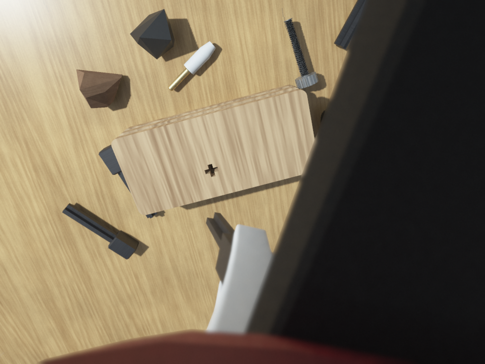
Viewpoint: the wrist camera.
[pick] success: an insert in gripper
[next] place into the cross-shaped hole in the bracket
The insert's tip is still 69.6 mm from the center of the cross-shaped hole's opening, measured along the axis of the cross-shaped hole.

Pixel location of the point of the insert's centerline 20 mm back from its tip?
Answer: (224, 234)
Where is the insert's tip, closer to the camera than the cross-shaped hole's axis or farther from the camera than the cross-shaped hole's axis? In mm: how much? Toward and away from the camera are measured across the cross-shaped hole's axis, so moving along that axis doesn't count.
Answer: 1.1 mm closer
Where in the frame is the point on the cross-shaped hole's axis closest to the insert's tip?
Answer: (208, 223)
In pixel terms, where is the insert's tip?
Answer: (215, 221)
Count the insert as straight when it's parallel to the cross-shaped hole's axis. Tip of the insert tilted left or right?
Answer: Left
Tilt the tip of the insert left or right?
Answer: Right
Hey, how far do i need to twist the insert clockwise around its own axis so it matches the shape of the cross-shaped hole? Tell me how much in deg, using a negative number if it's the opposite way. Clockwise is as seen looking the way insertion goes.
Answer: -28.5
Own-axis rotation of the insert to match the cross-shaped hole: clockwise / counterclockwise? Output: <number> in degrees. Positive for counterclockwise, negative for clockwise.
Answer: +28.5
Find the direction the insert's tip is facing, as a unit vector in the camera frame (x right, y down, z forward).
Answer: [-0.23, -0.12, 0.96]
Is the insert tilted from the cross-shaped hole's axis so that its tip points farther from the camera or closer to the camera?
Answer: farther
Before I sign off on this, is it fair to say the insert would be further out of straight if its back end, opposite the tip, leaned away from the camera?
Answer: No
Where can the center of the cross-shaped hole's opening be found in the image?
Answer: (211, 170)
